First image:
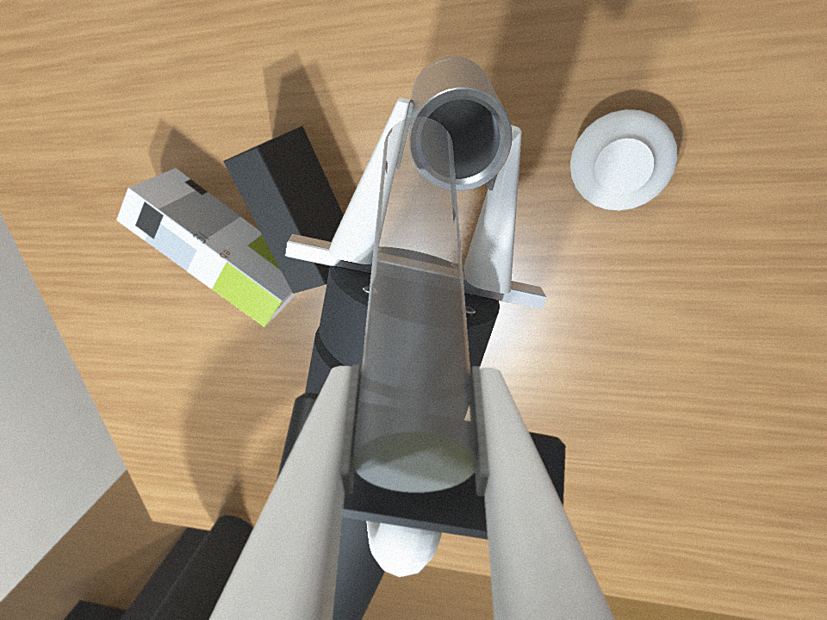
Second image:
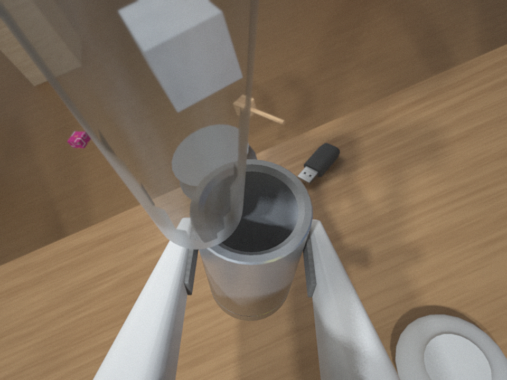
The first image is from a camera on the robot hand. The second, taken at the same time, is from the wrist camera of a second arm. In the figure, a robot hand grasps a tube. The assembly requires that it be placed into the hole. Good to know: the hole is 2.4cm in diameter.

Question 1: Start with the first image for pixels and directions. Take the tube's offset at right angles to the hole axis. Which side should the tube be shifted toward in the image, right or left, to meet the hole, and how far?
Right, 12.6 mm
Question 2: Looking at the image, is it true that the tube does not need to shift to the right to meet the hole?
No
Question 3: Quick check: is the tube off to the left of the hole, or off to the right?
It's off to the left.
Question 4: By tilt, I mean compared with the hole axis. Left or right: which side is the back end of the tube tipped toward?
Left
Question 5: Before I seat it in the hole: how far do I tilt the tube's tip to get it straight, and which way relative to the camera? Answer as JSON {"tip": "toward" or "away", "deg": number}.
{"tip": "away", "deg": 12}
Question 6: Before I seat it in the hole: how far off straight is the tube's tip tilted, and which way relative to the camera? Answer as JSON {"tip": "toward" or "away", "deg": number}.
{"tip": "toward", "deg": 12}
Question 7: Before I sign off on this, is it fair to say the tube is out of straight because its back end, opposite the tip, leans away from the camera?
Yes
